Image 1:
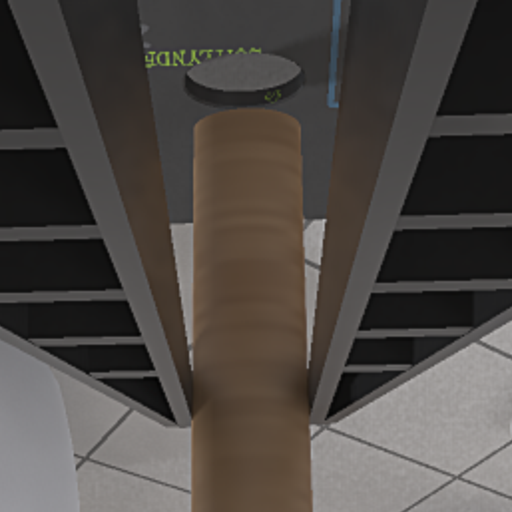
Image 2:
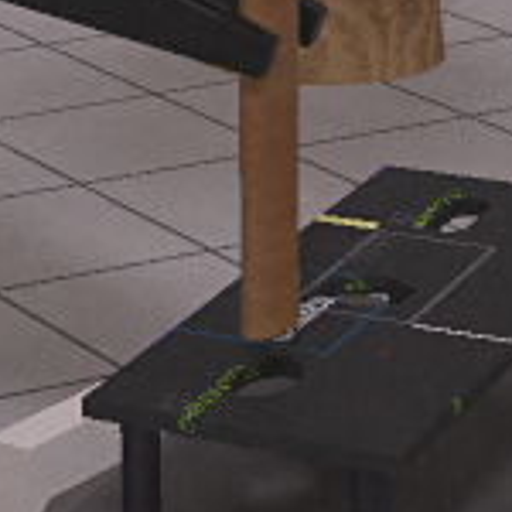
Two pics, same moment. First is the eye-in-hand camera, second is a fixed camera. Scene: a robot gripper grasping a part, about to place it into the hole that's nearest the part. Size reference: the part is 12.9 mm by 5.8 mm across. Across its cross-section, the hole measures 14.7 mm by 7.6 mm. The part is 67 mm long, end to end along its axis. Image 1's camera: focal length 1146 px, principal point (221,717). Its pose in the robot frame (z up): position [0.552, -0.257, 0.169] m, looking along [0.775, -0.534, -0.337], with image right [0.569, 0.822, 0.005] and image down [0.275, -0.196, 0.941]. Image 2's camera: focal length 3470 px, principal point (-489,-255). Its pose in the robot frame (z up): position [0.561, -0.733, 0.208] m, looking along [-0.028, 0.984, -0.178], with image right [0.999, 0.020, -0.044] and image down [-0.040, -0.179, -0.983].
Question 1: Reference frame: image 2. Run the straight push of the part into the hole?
Yes. It's lined up and straight, so guide it straight in.
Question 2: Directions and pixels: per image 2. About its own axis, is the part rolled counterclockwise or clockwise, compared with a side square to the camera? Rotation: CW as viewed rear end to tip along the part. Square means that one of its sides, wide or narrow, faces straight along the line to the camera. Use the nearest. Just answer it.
Clockwise
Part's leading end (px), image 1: (247,128)
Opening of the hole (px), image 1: (244,81)
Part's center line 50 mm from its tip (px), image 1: (251,489)
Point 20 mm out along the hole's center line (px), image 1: (246,211)
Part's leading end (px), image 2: (270,323)
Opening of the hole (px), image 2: (266,375)
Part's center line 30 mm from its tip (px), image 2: (269,94)
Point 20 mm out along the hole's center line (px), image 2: (265,224)
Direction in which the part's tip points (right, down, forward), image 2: [0.05, 0.98, 0.18]
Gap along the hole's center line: 6.9 mm
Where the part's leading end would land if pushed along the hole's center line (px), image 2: (270,375)
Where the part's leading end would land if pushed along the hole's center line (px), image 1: (246,85)
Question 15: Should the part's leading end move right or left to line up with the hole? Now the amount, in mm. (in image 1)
Left, 0.3 mm
